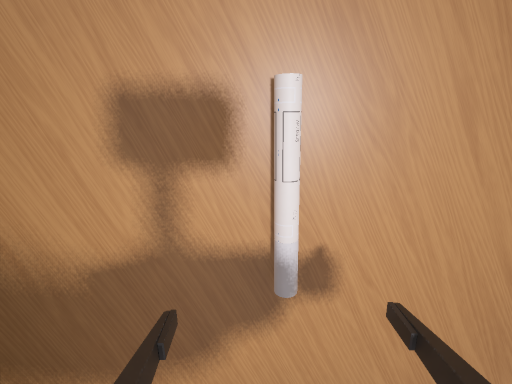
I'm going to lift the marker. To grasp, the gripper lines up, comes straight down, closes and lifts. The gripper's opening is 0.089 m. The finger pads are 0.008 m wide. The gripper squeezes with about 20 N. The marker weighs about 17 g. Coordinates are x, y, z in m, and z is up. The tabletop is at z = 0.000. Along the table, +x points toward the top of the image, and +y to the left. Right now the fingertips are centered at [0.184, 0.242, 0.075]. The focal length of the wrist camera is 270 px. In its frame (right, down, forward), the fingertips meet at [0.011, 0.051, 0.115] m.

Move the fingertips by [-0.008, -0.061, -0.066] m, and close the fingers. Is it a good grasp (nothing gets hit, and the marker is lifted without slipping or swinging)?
No

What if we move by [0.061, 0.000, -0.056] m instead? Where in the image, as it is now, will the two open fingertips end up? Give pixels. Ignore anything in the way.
[194, 155] and [350, 151]

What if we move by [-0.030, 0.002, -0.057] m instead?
[200, 293] and [335, 288]

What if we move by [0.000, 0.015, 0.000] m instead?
[142, 317] and [351, 309]

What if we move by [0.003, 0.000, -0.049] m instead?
[198, 254] and [346, 249]

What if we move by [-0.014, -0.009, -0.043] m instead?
[213, 284] and [362, 279]
